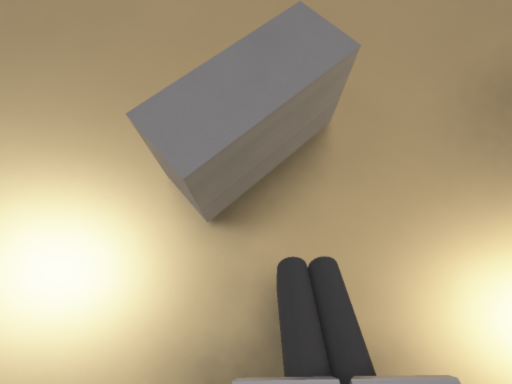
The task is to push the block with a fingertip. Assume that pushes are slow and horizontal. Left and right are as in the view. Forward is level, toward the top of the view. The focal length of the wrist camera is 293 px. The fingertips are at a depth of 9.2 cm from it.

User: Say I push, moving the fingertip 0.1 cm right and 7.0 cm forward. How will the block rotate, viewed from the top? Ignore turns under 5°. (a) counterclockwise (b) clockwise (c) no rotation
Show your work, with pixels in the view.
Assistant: The push goes from (305, 272) to (297, 93).
In the view, it goes mostly up.
The center of mass is at (250, 118).
The push's line passes right of the center of mass.
Pushing up, right of the center of mass, turns it counterclockwise.
Answer: a

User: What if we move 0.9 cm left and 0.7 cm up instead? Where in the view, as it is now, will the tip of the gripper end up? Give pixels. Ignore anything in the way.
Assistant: (280, 270)

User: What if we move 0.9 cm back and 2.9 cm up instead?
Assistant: (330, 299)
